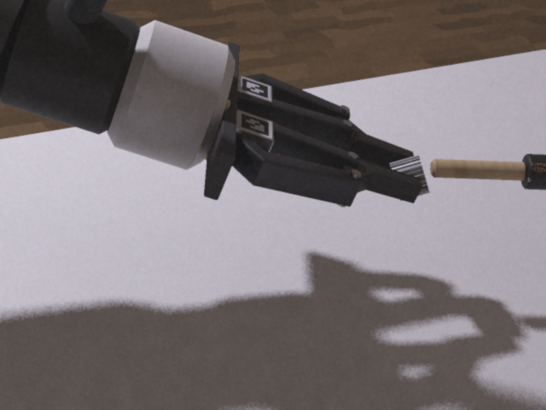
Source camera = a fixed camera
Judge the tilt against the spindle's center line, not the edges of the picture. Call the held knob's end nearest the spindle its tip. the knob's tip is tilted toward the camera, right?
yes
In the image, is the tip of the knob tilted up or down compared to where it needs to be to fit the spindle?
up
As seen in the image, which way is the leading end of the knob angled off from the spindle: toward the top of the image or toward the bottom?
top
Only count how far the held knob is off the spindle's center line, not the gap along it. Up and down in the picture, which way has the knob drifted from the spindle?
Down
